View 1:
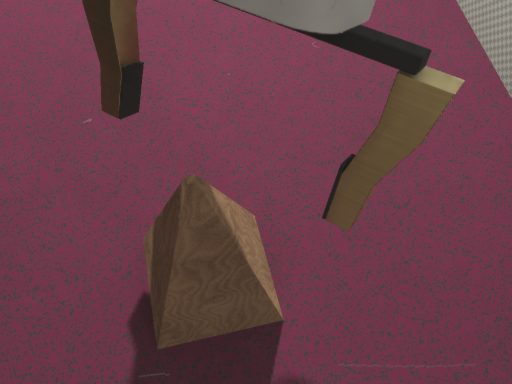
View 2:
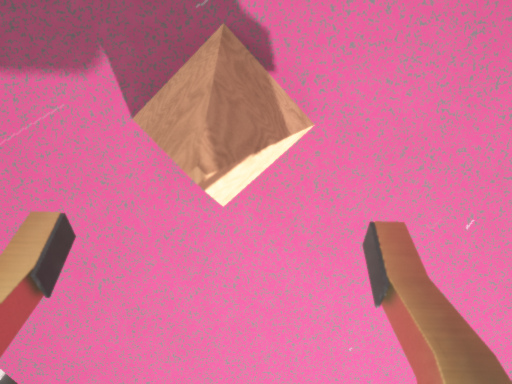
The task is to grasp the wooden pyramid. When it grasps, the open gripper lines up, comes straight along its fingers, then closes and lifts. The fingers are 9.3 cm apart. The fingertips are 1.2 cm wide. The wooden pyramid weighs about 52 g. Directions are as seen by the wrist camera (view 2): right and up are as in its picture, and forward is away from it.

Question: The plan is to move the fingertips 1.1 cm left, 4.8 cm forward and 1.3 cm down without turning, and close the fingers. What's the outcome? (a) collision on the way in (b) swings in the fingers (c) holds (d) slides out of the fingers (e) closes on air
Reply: e

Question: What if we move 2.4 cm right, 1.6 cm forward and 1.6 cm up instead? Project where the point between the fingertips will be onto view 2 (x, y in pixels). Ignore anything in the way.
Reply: (290, 180)

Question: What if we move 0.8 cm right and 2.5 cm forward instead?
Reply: (246, 222)

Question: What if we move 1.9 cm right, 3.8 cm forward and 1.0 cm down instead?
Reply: (274, 245)

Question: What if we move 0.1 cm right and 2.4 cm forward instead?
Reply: (226, 222)

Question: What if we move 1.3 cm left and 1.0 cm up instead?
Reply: (175, 197)

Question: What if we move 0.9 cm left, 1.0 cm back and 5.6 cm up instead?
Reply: (184, 40)

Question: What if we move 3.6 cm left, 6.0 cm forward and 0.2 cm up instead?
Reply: (152, 213)
